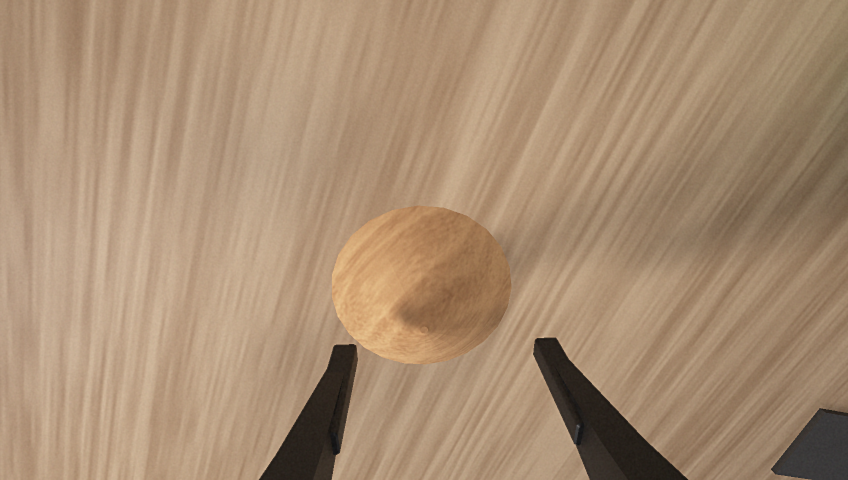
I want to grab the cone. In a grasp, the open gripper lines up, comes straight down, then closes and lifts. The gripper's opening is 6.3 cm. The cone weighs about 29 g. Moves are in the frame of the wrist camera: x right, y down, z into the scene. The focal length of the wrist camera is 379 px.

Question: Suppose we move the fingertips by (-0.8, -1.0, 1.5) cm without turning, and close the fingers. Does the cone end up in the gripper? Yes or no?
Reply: No
